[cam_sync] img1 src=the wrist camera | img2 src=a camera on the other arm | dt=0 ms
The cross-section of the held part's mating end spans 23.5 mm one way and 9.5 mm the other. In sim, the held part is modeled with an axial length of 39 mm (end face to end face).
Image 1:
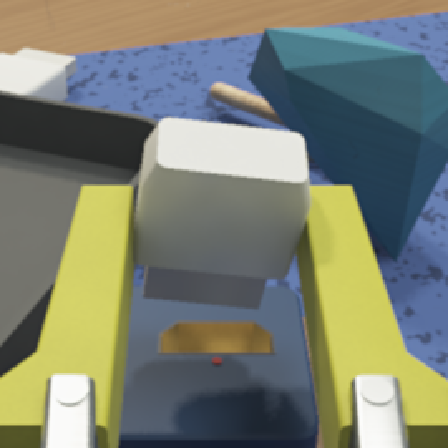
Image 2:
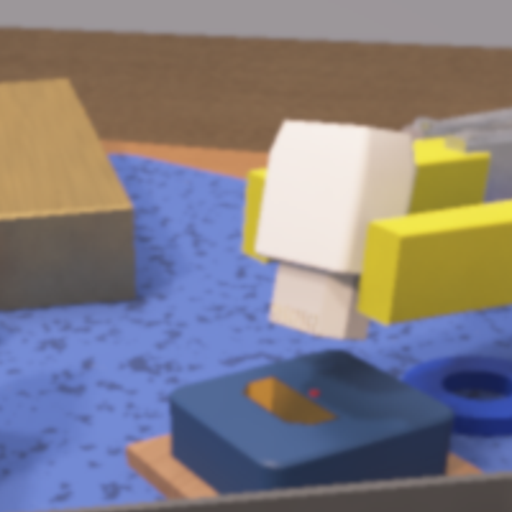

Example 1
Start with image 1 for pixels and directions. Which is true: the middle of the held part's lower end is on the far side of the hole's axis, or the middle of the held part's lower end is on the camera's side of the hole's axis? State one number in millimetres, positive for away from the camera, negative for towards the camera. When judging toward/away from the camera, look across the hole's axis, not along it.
-4
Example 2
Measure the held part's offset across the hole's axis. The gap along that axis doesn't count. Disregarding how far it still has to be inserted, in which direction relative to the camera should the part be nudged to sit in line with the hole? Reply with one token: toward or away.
away
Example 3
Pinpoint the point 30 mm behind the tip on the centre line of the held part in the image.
(224, 184)
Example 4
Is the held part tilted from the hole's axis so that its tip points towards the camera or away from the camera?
away
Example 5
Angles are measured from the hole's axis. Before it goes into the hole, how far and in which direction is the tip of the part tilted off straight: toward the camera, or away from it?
14° away from the camera
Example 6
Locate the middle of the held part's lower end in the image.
(201, 285)
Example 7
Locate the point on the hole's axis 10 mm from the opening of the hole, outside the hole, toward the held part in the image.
(216, 300)
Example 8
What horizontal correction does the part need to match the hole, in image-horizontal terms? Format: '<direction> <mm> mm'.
right 3 mm
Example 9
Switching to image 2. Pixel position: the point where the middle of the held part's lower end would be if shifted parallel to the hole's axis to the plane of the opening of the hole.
(307, 404)
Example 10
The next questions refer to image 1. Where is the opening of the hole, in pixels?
(216, 337)
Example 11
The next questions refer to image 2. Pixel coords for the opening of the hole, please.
(284, 402)
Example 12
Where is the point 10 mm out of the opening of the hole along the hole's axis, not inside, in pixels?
(286, 358)
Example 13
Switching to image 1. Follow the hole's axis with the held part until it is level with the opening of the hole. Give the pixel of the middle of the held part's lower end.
(200, 348)
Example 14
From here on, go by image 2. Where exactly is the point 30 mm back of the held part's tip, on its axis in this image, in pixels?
(338, 176)
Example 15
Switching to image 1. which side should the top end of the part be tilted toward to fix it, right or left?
left
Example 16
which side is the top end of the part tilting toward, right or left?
right
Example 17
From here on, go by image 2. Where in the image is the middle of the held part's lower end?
(311, 329)
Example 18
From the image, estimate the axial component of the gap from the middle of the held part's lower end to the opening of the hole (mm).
17 mm
